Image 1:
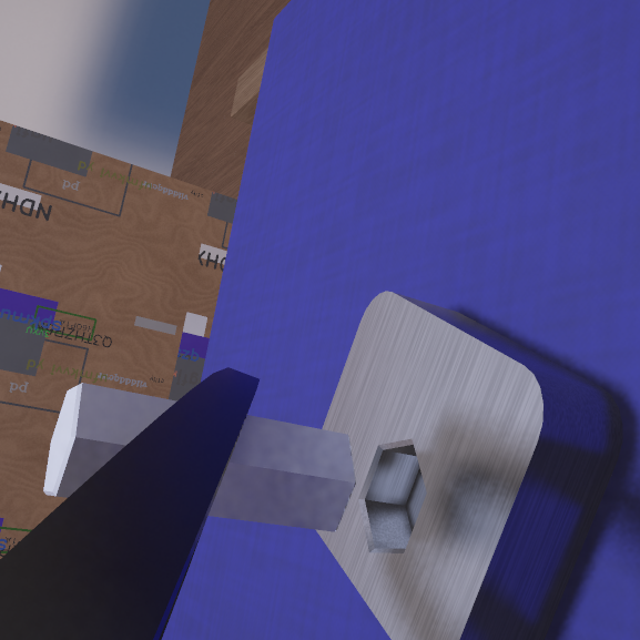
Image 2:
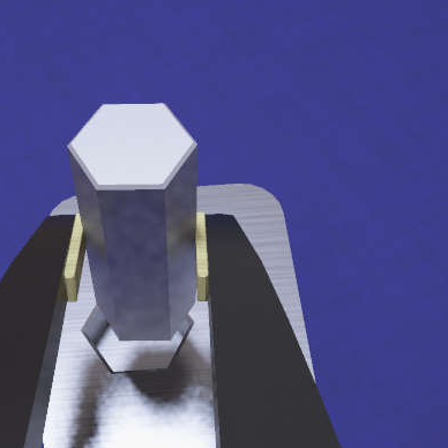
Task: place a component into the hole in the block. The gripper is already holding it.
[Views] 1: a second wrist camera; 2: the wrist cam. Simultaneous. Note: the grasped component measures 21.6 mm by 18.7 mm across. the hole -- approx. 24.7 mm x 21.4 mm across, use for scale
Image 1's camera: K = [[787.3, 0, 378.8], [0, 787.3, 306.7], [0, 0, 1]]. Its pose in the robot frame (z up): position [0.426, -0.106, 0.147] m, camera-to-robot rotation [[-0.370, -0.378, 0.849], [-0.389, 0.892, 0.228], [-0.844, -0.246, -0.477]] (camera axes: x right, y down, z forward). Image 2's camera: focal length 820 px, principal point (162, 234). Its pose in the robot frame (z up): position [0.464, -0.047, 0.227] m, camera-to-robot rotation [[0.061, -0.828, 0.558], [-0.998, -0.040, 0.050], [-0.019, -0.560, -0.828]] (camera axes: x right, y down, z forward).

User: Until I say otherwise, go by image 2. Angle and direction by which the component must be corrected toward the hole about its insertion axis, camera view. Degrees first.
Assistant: 4° counterclockwise
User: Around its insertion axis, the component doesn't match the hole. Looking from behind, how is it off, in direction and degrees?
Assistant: Clockwise by 4°
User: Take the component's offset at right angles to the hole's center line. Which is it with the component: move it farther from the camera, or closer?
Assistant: Move it farther from the camera, 3 mm.
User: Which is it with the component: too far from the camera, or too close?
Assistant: Too close to the camera, 3 mm.
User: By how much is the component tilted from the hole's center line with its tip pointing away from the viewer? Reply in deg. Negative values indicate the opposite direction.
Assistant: -1
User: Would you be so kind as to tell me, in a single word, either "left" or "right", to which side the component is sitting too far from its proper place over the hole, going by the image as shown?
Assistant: right
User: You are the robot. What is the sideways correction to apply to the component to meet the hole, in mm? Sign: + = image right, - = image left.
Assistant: -2 mm
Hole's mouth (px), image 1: (390, 496)
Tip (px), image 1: (331, 482)
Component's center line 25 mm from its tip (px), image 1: (213, 463)
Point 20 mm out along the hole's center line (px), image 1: (307, 483)
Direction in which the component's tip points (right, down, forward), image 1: [0.85, 0.24, 0.46]
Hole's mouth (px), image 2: (137, 326)
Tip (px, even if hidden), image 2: (146, 303)
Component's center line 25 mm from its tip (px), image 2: (140, 237)
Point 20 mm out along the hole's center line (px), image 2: (133, 283)
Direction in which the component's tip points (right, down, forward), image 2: [0.03, 0.57, 0.82]
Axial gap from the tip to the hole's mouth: 17 mm
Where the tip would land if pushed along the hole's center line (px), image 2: (148, 338)
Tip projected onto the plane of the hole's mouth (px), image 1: (401, 493)
